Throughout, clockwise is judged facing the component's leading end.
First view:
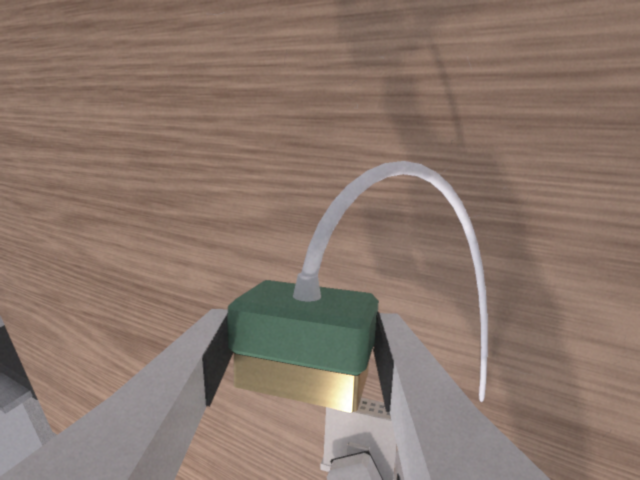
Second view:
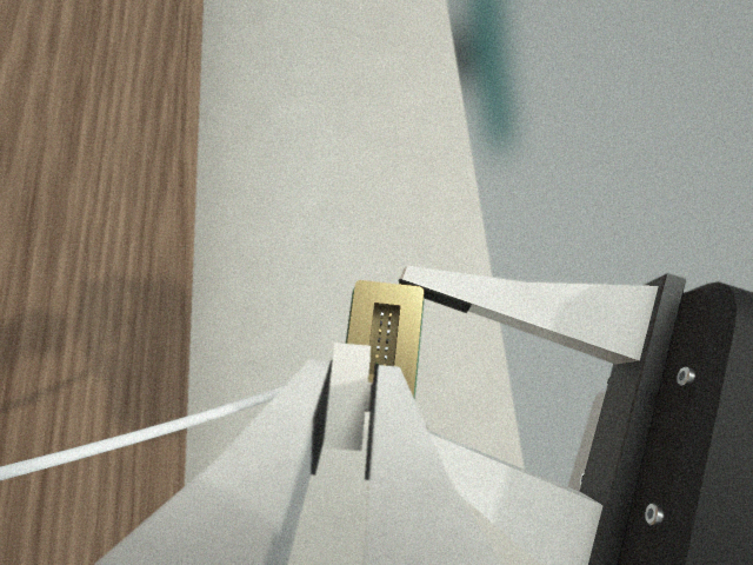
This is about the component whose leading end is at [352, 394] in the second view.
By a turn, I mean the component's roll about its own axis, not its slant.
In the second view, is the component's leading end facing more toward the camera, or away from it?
Away
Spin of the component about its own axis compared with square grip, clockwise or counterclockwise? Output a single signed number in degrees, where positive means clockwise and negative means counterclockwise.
0
